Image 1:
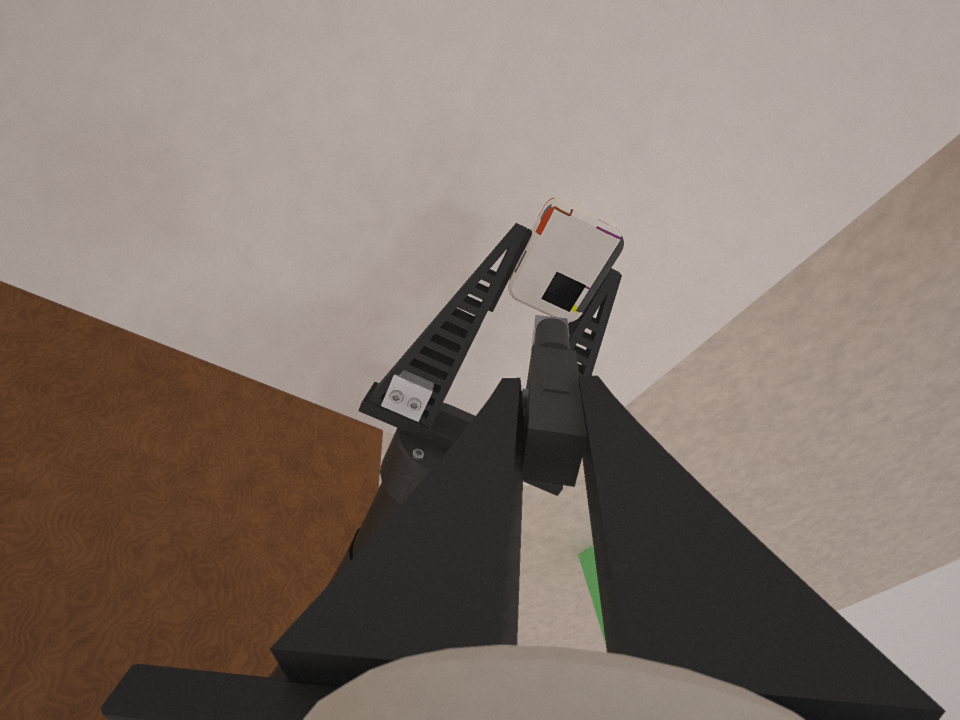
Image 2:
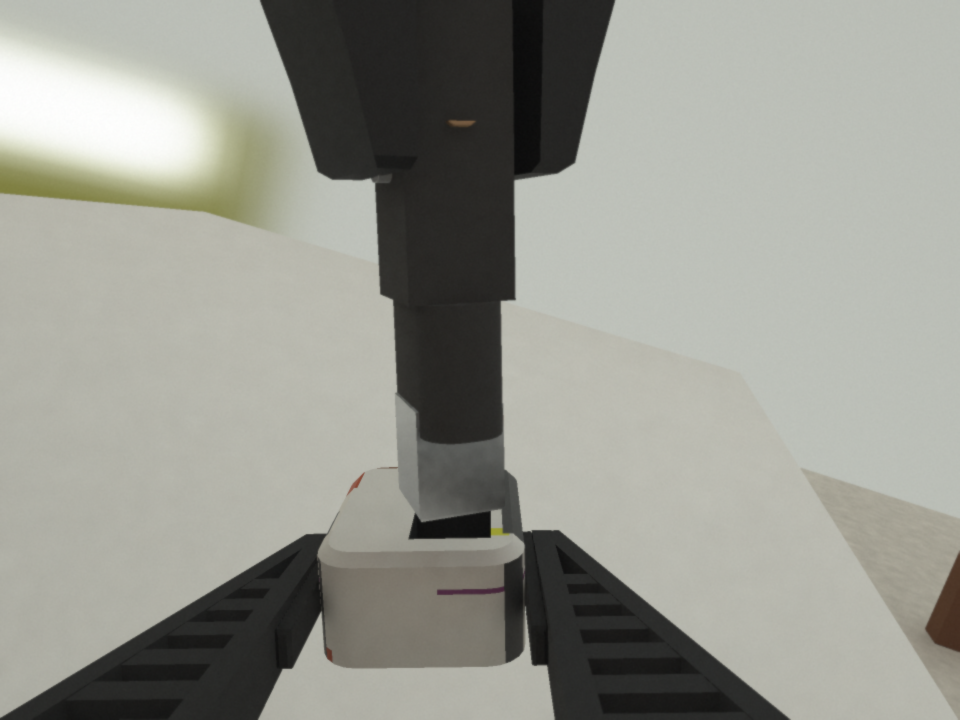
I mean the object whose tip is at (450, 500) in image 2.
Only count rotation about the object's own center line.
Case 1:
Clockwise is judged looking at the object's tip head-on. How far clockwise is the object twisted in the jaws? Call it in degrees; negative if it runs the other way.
-10
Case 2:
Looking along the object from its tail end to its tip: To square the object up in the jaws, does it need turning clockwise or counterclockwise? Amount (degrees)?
Counterclockwise, 10°
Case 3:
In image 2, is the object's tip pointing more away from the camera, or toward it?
Away
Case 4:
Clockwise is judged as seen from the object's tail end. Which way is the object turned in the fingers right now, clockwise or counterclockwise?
Clockwise
